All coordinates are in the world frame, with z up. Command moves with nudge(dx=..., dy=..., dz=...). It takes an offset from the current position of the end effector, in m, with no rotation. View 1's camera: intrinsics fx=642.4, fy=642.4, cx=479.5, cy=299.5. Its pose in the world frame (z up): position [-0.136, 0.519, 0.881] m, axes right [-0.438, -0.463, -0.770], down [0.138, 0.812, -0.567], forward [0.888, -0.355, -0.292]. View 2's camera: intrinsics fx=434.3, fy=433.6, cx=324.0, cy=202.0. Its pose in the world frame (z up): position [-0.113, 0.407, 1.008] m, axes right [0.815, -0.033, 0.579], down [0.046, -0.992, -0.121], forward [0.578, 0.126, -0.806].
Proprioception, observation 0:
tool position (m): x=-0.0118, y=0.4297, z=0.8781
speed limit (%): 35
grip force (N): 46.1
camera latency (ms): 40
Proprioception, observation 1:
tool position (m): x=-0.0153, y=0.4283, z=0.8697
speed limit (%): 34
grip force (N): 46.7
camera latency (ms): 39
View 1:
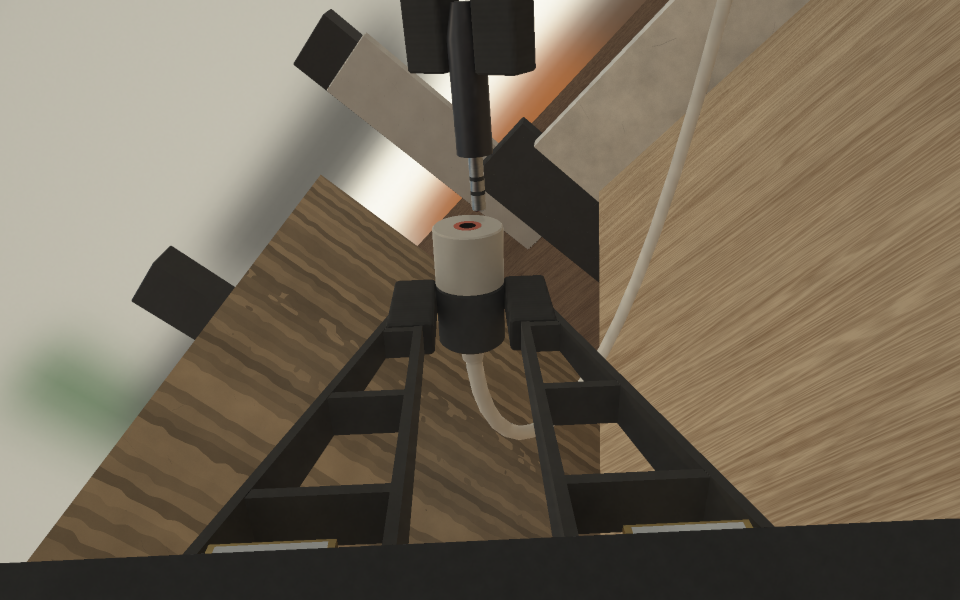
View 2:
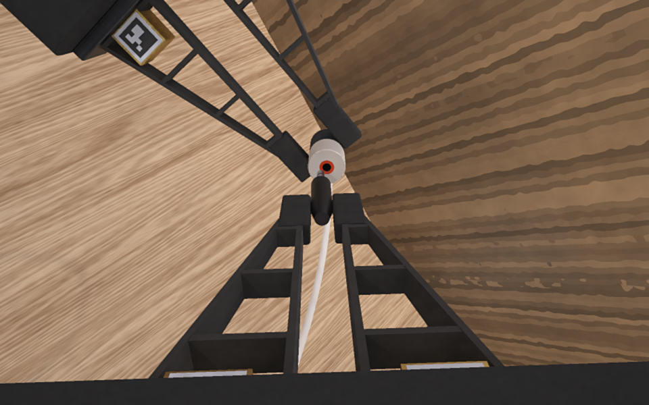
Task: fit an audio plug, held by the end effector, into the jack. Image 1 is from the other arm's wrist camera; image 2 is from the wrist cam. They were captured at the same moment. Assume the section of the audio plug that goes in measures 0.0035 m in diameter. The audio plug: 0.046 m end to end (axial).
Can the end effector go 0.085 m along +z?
nudge(dx=0.0000, dy=0.0000, dz=0.0850)
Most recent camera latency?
39 ms
